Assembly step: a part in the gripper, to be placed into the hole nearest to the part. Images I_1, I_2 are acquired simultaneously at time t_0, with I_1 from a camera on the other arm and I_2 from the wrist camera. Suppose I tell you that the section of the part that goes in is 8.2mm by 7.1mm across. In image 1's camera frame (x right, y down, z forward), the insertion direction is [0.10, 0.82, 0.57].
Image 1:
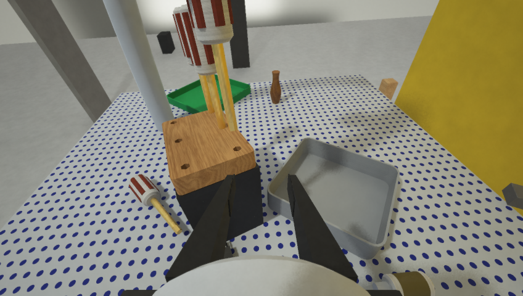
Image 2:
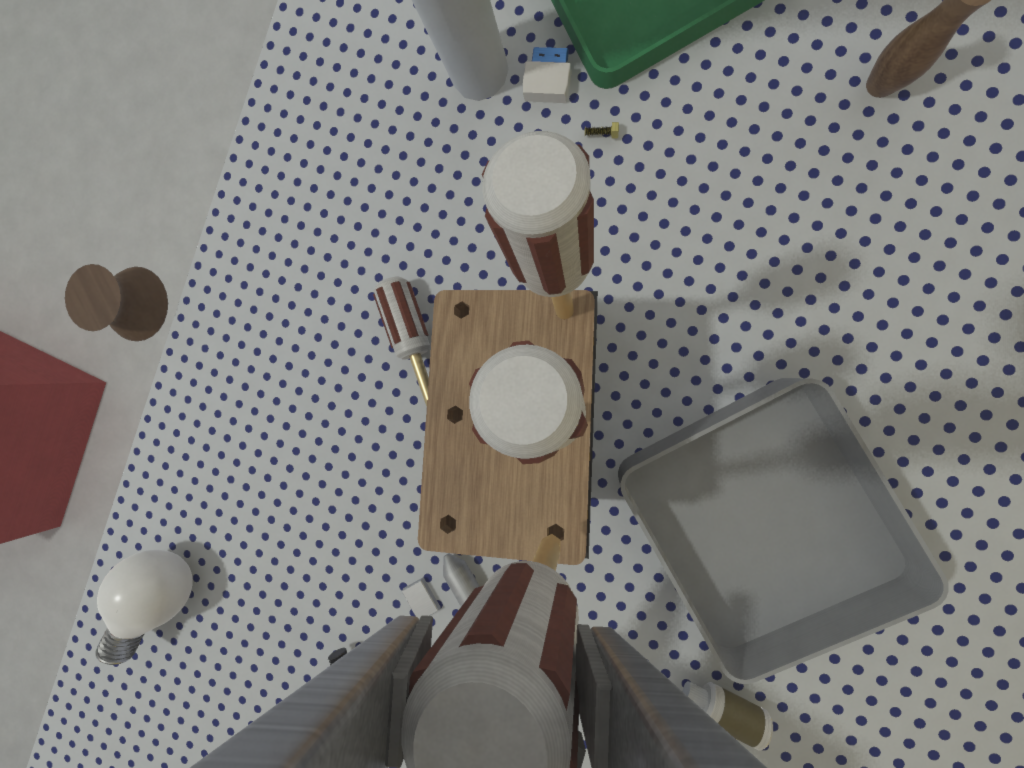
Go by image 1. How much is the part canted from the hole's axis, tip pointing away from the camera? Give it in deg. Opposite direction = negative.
0
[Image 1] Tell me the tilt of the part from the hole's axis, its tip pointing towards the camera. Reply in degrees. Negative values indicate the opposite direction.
0
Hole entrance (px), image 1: (237, 148)
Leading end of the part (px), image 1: (233, 129)
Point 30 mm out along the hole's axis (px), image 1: (231, 120)
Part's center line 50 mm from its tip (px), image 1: (222, 72)
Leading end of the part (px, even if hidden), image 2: (551, 544)
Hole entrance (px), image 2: (555, 533)
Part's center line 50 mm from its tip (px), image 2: (537, 583)
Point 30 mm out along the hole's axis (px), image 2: (549, 549)
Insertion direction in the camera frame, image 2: [0.17, 0.11, 0.98]
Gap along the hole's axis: 21 mm
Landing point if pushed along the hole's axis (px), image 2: (555, 533)
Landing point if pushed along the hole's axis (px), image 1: (237, 148)
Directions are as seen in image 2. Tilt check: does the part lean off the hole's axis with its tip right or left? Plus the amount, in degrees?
0°
